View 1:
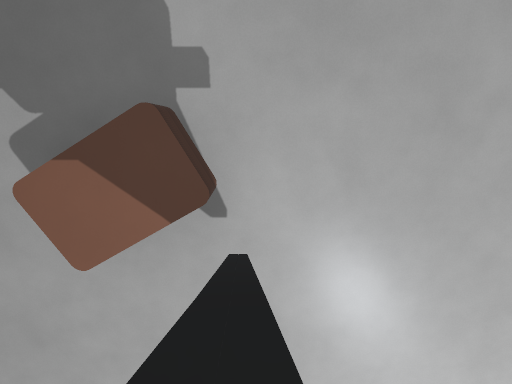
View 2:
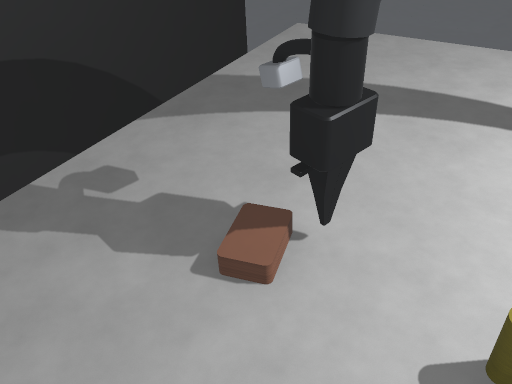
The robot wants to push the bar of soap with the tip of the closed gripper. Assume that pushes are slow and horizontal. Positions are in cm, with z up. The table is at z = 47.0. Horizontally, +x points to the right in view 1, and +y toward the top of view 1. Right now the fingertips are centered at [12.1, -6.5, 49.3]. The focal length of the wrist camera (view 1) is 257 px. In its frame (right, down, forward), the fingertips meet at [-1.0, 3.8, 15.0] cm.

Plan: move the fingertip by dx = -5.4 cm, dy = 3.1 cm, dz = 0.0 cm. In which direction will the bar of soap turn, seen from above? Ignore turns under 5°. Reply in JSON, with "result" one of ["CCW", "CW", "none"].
{"result": "none"}

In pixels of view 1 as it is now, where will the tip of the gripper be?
[138, 205]

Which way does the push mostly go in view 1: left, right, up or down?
left

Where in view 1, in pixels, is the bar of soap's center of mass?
[123, 187]

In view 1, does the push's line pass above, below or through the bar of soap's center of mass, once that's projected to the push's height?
Through it

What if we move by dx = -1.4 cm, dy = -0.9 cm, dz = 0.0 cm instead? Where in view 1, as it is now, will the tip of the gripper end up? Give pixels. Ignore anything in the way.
[215, 270]

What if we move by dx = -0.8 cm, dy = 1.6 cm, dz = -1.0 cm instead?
[225, 224]
